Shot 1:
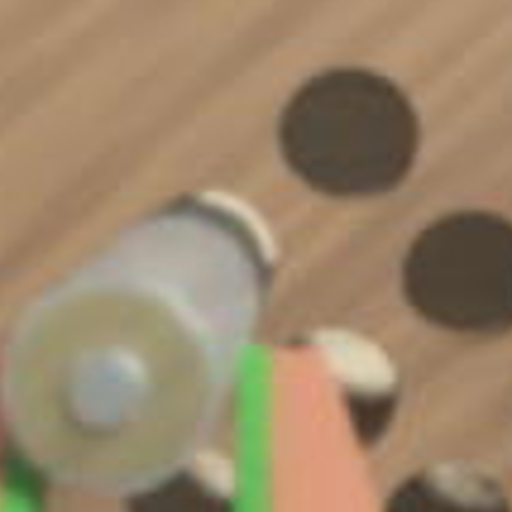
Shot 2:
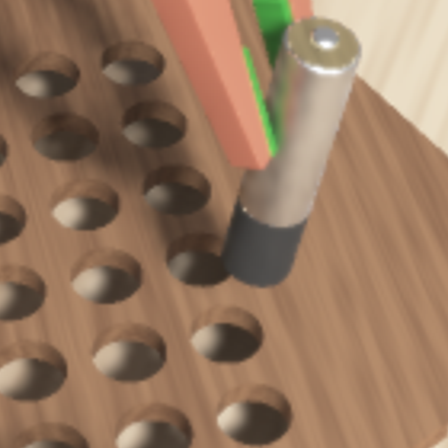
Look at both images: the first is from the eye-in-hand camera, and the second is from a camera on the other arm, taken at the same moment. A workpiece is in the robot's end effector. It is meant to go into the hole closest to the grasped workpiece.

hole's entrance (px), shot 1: (205, 260)
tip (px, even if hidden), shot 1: (194, 274)
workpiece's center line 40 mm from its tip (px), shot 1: (120, 372)
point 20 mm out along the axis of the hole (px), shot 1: (196, 320)
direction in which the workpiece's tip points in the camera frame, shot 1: [0.05, -0.14, 0.99]
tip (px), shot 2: (256, 260)
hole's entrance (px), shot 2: (226, 334)
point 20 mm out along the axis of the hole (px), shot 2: (237, 247)
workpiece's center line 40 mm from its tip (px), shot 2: (316, 64)
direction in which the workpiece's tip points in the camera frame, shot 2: [-0.24, 0.72, 0.65]
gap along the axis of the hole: 19 mm
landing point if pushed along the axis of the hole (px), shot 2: (245, 340)
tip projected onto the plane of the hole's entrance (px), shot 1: (203, 223)
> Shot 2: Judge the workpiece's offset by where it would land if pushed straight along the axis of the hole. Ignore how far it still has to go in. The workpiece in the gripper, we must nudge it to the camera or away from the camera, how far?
Away from the camera, 1 mm.
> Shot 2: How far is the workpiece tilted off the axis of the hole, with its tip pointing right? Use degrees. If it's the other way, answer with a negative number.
-6
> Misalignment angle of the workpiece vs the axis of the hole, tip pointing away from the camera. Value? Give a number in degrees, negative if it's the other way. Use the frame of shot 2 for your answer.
-1
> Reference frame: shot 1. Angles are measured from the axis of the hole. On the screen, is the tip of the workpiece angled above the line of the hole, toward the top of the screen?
No
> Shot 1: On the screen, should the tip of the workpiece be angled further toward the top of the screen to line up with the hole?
Yes
